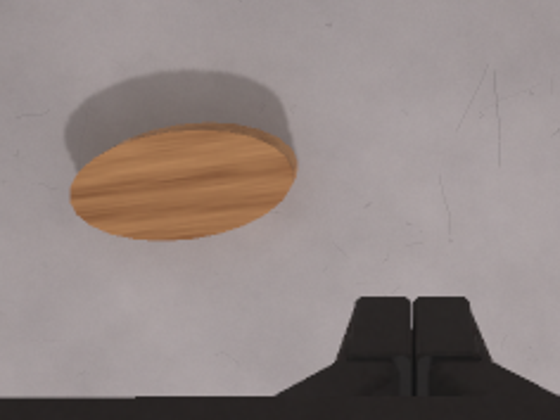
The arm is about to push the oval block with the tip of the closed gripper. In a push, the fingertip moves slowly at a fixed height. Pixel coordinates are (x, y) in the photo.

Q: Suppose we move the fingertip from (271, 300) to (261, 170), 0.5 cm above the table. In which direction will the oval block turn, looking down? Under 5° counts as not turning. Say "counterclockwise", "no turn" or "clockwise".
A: counterclockwise
